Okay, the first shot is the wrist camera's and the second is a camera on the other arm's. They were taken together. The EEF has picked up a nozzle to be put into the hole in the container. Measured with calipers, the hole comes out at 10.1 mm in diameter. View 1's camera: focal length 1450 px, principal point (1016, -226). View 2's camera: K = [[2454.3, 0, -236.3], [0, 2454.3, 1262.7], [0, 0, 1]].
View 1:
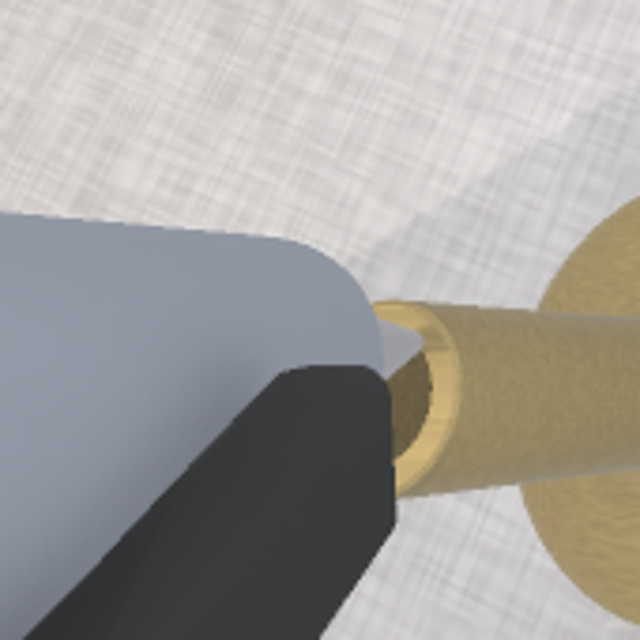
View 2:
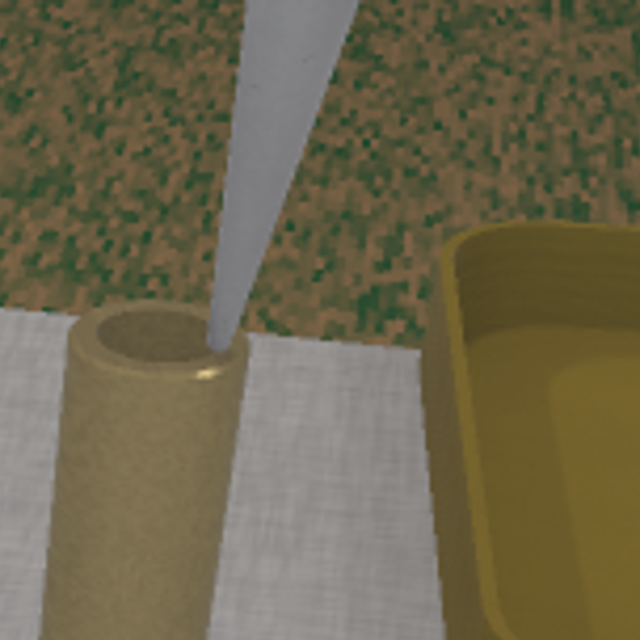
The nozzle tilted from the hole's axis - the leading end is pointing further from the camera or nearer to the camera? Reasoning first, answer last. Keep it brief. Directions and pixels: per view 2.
If it were straight, the nozzle would be seen about 67° from end-on
It's seen about 42° from end-on
Its tail end leans 67 - 42 = 25° nearer to the camera, so its leading end points further from the camera
=> Further

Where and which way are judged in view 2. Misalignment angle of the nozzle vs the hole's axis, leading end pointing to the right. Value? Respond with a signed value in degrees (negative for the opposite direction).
-4

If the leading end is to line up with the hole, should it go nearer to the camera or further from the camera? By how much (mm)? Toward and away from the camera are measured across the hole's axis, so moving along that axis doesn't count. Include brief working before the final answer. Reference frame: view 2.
View 2: leading end at (218, 342), hole at (159, 335)
View 1: leading end at (410, 343), hole at (373, 399)
Let g be the gap along the axis, d the offset away from view 2's camera, and s the offset to the right in view 2
s ≈ 4.7 mm
In view 2 it looks -0.2 mm out along the axis: 0.92 g + 0.39 d = -0.2
In view 1 it looks -2.1 mm out along the axis: 0.58 g + 0.77 d - 0.26 s = -2.1
Solving: g = 0.4 mm, d = -1.4 mm
=> 1.4 mm further

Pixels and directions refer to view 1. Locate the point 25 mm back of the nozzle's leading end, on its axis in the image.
(334, 360)

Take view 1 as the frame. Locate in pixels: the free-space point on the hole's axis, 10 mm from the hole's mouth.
(286, 401)

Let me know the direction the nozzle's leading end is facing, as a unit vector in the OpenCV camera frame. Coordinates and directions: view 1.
[-0.20, 0.32, 0.93]

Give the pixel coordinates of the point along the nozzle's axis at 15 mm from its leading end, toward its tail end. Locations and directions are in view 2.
(253, 198)

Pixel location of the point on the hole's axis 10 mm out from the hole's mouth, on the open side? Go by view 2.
(174, 208)

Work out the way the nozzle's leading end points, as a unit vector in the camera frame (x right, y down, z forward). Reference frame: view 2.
[0.00, 0.36, 0.93]

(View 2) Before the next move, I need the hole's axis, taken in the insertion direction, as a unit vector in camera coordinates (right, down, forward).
[-0.01, 0.72, 0.70]

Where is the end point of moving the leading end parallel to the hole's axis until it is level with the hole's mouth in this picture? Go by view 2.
(217, 348)

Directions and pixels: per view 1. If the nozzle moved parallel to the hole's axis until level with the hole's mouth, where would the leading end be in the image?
(414, 343)

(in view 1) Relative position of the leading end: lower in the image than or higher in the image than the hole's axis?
Higher
